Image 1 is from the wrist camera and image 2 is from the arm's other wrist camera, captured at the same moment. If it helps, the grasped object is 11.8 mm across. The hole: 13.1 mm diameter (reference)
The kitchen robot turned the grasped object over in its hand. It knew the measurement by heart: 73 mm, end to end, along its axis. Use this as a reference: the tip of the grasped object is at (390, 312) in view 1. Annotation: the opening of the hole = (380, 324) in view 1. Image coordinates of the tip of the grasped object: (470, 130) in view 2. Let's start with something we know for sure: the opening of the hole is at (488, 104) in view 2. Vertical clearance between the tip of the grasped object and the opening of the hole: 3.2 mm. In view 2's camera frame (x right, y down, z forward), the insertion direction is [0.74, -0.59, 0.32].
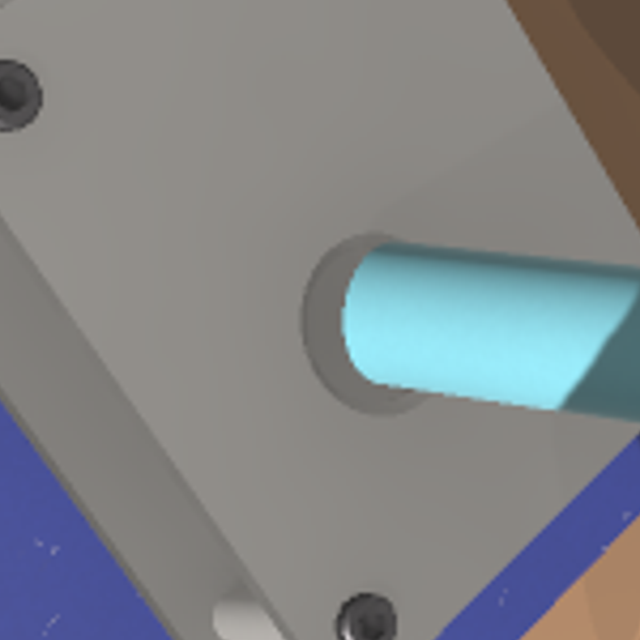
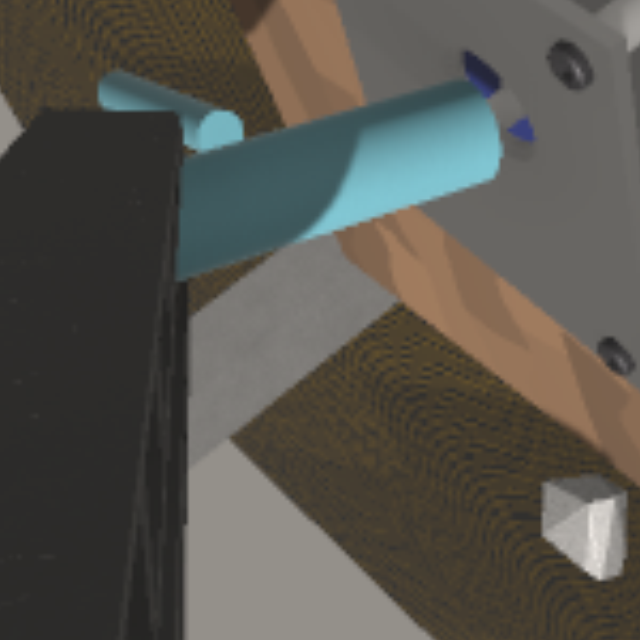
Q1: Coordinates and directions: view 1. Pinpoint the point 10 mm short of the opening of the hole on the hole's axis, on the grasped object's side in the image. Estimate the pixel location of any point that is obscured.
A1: (448, 314)
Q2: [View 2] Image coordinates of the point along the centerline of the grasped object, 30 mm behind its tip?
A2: (224, 205)
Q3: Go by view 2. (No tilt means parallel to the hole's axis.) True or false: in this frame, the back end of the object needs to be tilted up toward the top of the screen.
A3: False
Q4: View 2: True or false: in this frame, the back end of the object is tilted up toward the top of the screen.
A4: True
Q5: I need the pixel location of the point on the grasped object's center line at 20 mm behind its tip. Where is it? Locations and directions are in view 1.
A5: (592, 338)
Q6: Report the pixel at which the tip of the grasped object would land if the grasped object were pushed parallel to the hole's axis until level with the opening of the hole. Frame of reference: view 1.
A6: (369, 316)
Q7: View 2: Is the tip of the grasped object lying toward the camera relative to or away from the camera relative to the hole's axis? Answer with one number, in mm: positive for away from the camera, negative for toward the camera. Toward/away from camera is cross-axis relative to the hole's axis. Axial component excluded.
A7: 1
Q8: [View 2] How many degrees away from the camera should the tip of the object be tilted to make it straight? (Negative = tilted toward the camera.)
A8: -10°
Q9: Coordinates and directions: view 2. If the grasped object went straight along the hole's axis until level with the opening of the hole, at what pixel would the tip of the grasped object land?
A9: (492, 113)
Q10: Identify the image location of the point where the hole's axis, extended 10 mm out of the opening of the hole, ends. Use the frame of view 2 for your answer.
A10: (420, 156)
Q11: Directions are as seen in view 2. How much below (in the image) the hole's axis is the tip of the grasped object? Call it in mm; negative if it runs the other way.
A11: 1
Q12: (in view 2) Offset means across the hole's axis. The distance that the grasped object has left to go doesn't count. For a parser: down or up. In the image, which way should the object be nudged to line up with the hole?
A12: up
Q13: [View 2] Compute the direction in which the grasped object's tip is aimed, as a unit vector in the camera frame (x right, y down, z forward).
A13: [0.84, -0.28, 0.47]
